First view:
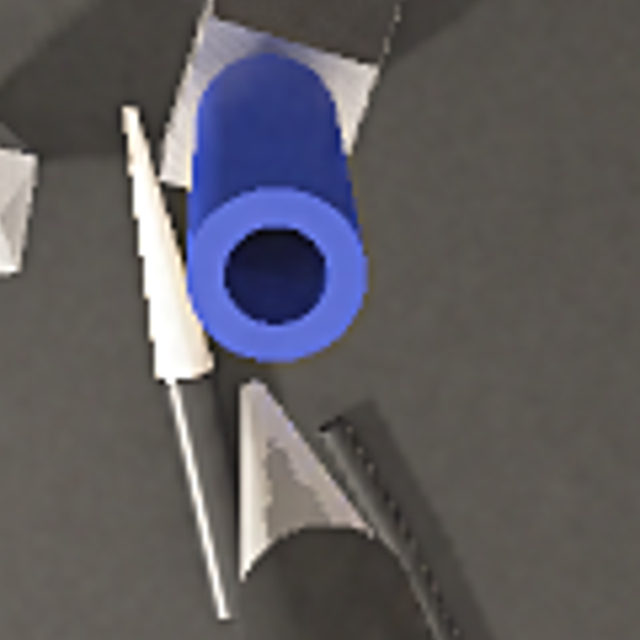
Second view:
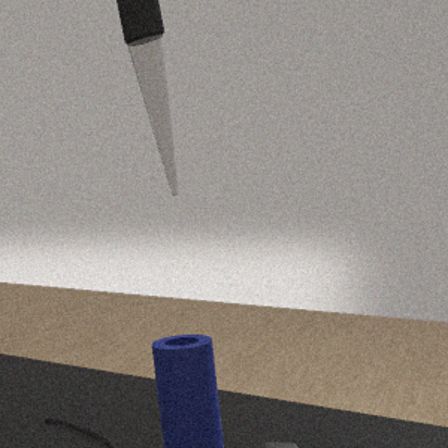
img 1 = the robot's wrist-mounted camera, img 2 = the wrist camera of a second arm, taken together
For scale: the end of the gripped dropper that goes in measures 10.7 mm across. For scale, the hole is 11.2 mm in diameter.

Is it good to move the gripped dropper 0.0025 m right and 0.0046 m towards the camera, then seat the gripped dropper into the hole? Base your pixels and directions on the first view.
No. That move goes the wrong way. Tilt the gripped dropper's back end 5° left and 3° away from the camera, pivoting on its tip. Shift the gripped dropper 0.0025 m right and 0.0046 m away from the camera. Then push it straight in.
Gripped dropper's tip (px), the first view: [254, 393]
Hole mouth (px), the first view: [275, 275]
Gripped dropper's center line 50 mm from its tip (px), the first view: [330, 624]
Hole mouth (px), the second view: [181, 341]
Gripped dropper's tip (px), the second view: [175, 194]
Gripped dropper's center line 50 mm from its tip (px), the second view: [142, 27]
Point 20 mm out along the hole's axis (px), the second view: [174, 281]
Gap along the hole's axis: 0.0473 m
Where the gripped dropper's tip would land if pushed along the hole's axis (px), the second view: [192, 343]
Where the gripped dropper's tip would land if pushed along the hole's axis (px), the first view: [250, 235]
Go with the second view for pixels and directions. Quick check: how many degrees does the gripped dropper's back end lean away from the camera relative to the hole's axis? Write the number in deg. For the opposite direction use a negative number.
-4
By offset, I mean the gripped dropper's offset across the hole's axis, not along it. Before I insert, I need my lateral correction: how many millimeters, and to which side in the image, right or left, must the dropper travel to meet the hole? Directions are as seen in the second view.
3.3 mm, left
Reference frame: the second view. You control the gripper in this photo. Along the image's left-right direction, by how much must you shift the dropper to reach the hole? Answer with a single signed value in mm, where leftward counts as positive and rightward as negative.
+3.3 mm
